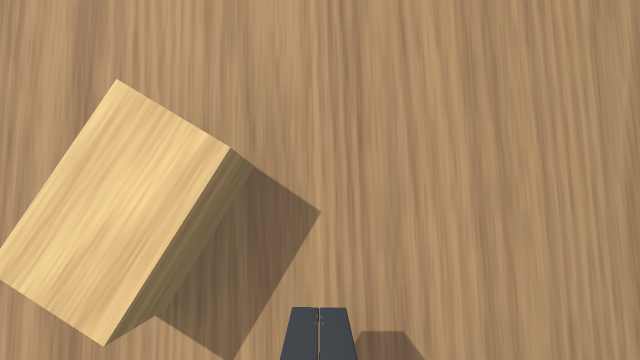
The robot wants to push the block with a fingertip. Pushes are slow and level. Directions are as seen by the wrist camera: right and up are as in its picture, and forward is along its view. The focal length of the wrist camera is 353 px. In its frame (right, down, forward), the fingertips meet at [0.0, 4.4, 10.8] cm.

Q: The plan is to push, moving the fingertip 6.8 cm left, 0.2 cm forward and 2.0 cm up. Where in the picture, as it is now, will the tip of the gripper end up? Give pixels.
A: [100, 256]

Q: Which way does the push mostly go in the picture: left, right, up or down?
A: left

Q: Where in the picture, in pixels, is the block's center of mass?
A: [143, 209]

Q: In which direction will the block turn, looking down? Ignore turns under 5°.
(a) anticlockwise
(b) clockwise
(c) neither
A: b
